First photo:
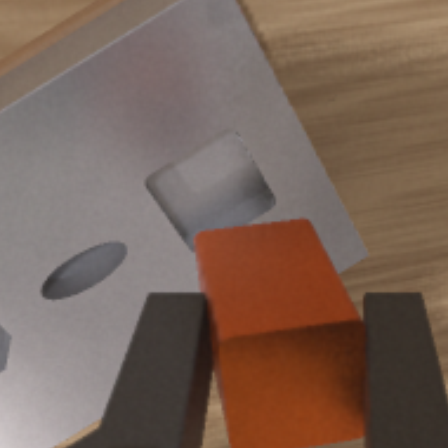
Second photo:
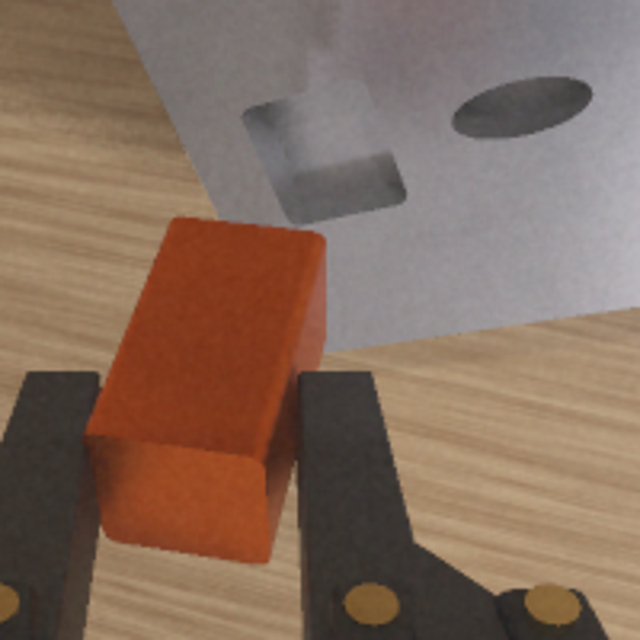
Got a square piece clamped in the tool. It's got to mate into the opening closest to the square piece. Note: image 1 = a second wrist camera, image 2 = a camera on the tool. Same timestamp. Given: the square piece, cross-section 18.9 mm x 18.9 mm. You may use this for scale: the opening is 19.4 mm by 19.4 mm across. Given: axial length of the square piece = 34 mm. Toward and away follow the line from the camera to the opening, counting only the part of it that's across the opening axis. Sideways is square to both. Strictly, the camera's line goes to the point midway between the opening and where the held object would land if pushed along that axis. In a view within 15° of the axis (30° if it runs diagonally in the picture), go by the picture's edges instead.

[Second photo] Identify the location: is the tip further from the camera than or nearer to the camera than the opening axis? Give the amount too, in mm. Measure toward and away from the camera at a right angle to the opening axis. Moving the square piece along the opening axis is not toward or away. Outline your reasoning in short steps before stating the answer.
The second photo: tip at (250, 284), opening at (324, 156)
The first photo: tip at (257, 278), opening at (212, 192)
Let g be the gap along the axis, d the offset away from the second photo's camera, and s the offset to the right in the second photo
s ≈ 0.1 mm
In the second photo it looks 17.5 mm out along the axis: 0.56 g + 0.83 d = 17.5
In the first photo it looks 15.4 mm out along the axis: 0.49 g - 0.61 d - 0.62 s = 15.4
Solving: g = 31.4 mm, d = -0.1 mm
Answer: nearer, 0.1 mm
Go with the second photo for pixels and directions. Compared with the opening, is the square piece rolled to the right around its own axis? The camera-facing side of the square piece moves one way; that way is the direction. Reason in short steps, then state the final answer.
Across its tip, its midline runs from (175, 275) to (326, 293)
Matched to the opening, that would run from (184, 299) to (319, 268)
So it's rolled about 24° to the right
Answer: yes
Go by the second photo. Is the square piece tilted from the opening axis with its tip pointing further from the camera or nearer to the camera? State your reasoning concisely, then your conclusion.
If it were straight, the square piece would be seen about 41° from end-on
It's seen about 45° from end-on
Its tail end leans 45 - 41 = 4° further from the camera, so its tip points nearer to the camera
Answer: nearer
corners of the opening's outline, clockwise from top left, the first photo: (140, 180), (232, 124), (279, 204), (194, 256)
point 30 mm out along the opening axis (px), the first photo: (256, 273)
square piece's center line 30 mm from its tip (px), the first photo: (291, 375)
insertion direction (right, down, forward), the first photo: [-0.33, -0.57, 0.75]
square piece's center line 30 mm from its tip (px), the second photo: (188, 474)
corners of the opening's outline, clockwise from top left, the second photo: (237, 111), (362, 76), (410, 202), (290, 228)
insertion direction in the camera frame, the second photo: [0.33, -0.66, 0.67]
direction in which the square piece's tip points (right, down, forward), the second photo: [0.22, -0.76, 0.61]
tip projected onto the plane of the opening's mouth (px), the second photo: (325, 156)
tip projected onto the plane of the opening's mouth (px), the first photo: (212, 193)
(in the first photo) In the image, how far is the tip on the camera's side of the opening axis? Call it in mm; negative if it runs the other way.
0.0
